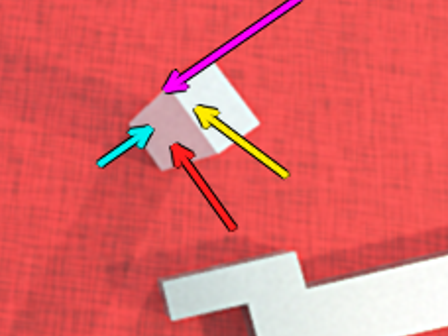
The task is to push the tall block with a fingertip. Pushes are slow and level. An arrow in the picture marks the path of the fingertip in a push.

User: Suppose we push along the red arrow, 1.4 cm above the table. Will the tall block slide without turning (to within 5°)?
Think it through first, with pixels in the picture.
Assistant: The push goes from (232, 227) to (175, 147).
In the picture, it goes mostly up.
The center of mass is at (181, 123). Projected to the push's height, it's at (165, 133).
The push's line passes through the center of mass.
Pushing up, through the center of mass, slides it with almost no turn.
Answer: Yes.
